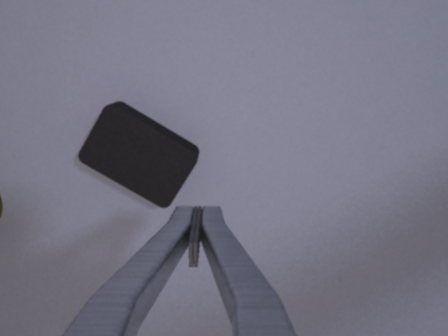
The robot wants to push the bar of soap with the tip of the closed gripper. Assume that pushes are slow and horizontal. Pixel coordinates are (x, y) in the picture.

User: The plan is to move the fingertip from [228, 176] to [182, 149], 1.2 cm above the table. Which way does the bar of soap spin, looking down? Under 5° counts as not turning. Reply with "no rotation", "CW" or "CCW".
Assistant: CCW
